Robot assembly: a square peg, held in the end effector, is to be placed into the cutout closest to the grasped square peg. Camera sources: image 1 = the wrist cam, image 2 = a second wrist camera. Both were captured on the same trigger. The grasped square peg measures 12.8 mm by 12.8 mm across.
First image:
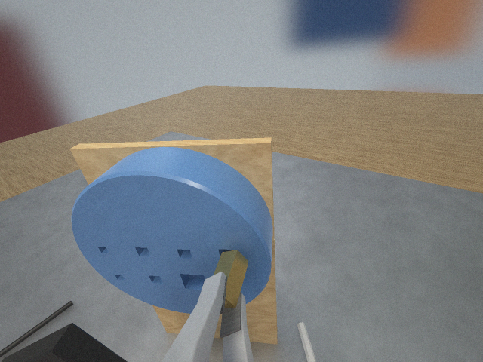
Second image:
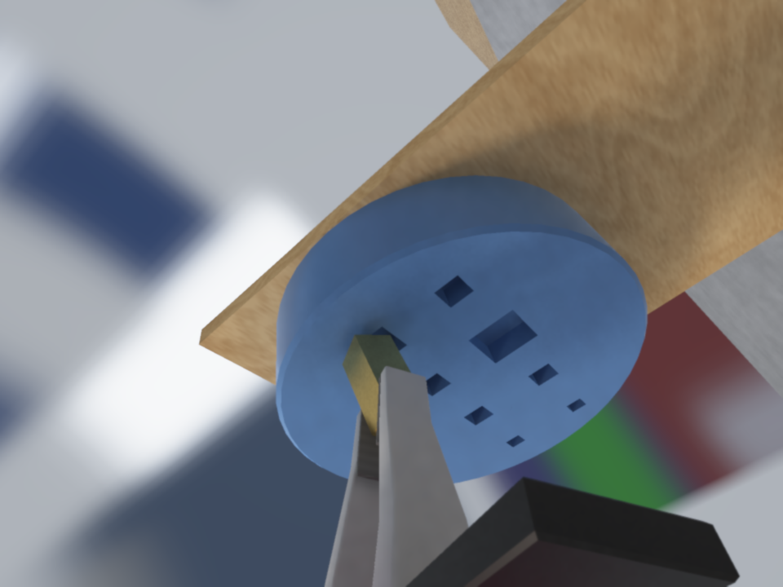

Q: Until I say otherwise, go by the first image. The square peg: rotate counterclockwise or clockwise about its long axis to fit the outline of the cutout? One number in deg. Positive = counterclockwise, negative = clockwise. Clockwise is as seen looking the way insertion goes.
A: -28
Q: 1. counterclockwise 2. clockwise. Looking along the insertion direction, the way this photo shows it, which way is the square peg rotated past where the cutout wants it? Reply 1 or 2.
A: 1
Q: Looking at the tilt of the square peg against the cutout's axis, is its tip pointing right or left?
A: right
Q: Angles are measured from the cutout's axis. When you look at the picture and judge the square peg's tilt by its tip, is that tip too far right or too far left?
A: The tip is too far right.
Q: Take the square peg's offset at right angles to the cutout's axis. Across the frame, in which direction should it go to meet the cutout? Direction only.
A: left
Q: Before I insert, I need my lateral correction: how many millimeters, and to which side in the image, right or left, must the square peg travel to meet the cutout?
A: 3.9 mm, left
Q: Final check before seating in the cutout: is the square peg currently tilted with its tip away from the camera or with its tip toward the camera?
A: It is tilted with its tip 10° toward the camera.
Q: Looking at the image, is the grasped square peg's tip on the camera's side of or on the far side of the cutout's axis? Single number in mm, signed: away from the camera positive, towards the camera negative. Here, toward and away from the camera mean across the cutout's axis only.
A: -3.7
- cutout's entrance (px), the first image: [229, 256]
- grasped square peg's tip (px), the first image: [235, 255]
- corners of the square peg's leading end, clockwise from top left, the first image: [223, 251], [237, 249], [247, 260], [233, 261]
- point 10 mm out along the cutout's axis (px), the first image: [226, 269]
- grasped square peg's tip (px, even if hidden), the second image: [365, 348]
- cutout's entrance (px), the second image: [380, 347]
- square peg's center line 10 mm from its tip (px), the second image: [376, 370]
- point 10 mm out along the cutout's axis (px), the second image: [385, 369]
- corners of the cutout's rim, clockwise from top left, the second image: [352, 349], [382, 326], [407, 345], [378, 366]
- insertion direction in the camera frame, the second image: [-0.18, -0.62, 0.77]
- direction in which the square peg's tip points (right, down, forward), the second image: [-0.37, -0.60, 0.71]
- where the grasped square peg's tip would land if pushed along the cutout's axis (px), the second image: [364, 344]
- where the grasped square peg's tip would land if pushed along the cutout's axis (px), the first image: [236, 254]
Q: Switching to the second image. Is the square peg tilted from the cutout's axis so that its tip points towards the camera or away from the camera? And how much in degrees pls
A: towards, 3 degrees
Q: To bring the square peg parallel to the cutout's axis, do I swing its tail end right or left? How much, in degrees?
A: left, 11 degrees
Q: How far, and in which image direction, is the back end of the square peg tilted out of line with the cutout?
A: 11° to the right
